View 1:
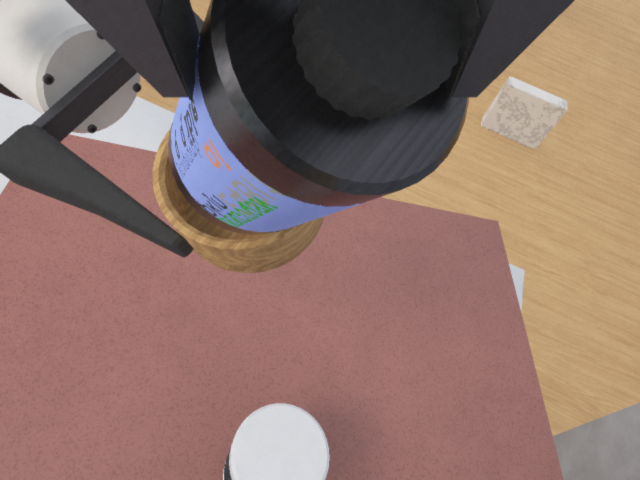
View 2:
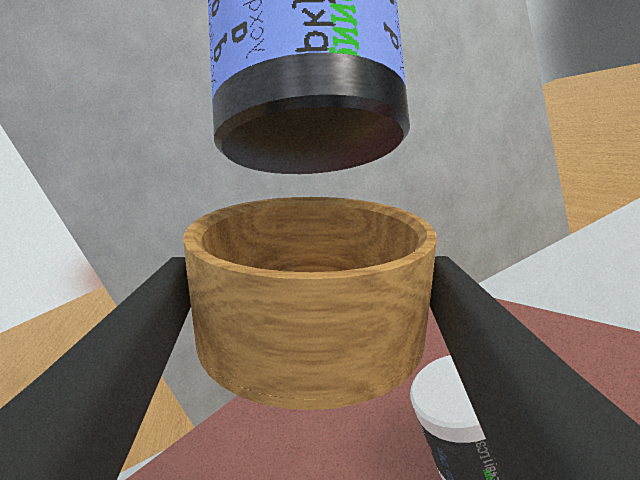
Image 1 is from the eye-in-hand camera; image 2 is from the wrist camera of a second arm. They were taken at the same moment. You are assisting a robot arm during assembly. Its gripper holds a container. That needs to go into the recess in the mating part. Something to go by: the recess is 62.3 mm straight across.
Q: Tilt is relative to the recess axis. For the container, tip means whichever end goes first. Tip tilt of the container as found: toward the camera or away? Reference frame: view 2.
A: As found, the tip is tilted 27° toward the camera.
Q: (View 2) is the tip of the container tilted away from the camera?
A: no
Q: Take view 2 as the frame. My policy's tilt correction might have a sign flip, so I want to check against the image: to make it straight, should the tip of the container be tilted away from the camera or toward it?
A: The tip should be tilted away from the camera.
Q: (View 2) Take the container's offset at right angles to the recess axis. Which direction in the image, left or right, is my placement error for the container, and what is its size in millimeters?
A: Right, 1 mm
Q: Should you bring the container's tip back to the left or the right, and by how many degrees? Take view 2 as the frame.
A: The left, 4°
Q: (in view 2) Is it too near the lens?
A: No
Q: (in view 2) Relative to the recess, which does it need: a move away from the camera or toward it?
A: toward
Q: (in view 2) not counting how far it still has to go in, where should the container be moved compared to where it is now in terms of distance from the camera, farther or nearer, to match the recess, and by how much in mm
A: nearer, 11 mm
